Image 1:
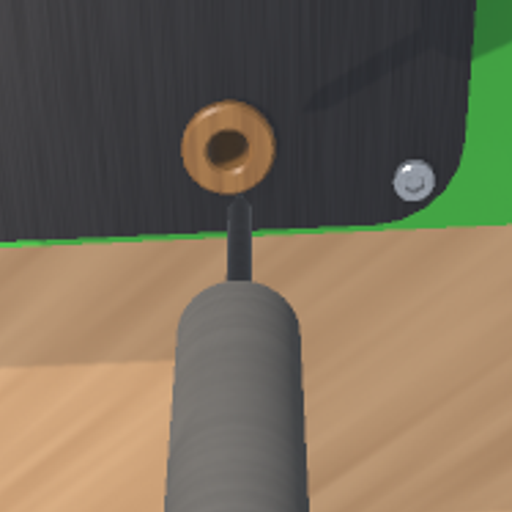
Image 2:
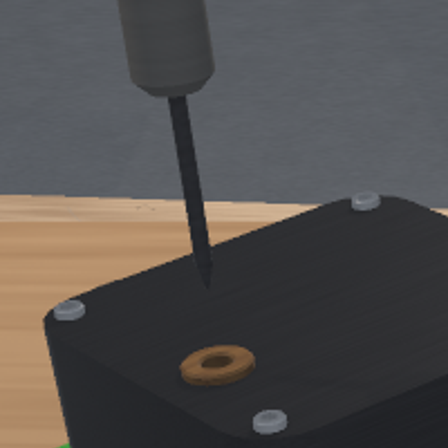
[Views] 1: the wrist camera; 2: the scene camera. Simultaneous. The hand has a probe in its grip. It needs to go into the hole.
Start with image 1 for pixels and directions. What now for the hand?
Tilt the probe's tail end 2° right and 2° to the far side, pivoting on its tip. Move the probe 0.9 mm left. Then slide it straight in.
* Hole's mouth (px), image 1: (228, 152)
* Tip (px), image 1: (240, 195)
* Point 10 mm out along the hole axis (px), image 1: (231, 194)
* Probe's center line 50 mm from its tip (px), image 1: (237, 464)
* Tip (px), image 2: (208, 290)
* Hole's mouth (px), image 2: (216, 360)
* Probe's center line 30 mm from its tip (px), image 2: (172, 71)
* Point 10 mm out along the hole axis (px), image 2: (204, 293)
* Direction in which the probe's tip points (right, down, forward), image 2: [0.08, 0.86, 0.50]
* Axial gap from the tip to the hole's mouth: 10.7 mm
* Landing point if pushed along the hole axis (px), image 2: (221, 361)
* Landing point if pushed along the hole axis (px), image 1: (236, 150)
